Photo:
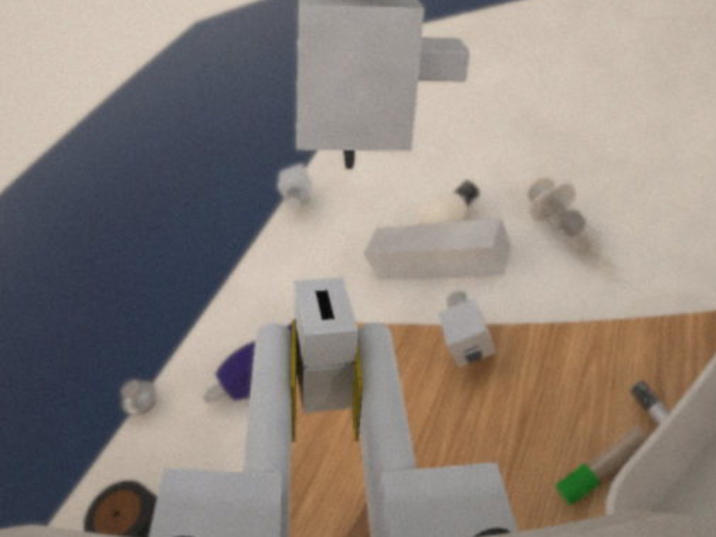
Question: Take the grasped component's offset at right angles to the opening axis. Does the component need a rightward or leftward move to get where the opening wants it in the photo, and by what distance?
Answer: Leftward, 3 mm
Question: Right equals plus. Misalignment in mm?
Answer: 3 mm
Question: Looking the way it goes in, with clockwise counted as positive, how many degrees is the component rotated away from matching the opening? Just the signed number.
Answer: +7
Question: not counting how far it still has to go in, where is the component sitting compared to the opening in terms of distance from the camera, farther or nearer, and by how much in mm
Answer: farther, 7 mm
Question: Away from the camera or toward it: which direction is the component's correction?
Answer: Toward the camera.
